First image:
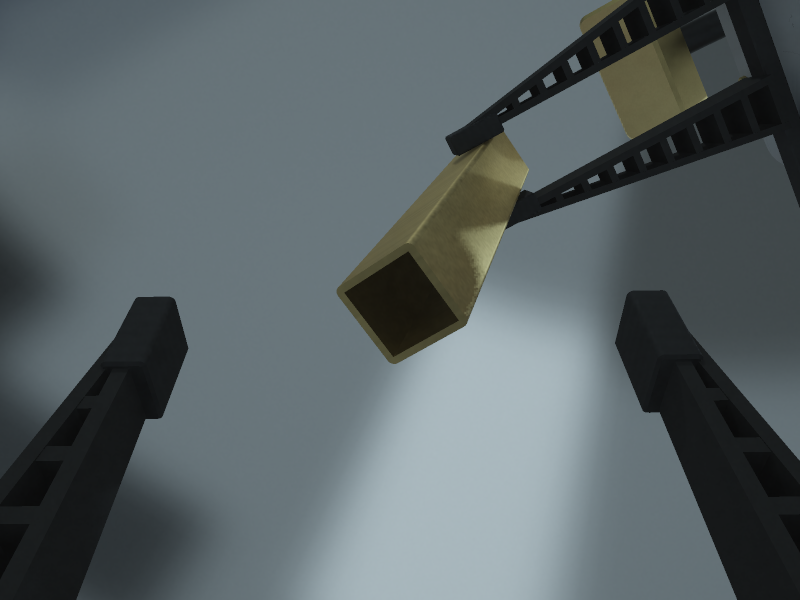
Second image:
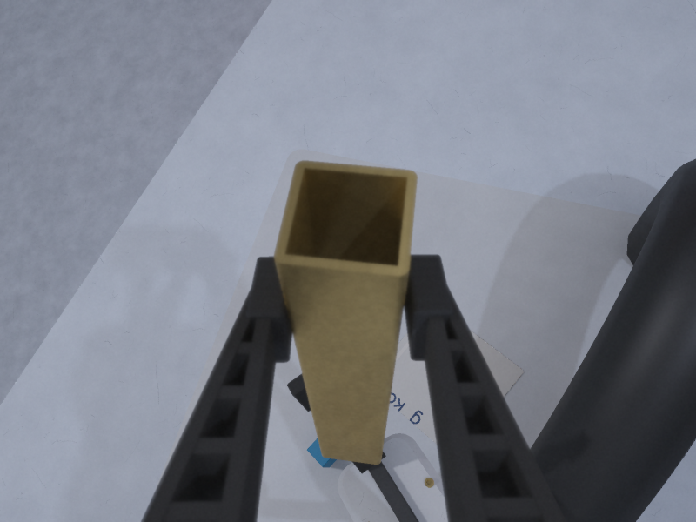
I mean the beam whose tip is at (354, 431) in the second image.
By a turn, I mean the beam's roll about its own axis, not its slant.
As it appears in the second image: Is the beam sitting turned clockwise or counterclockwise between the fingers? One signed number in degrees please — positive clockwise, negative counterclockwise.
8.2

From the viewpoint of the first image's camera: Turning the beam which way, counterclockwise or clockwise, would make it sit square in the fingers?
Clockwise
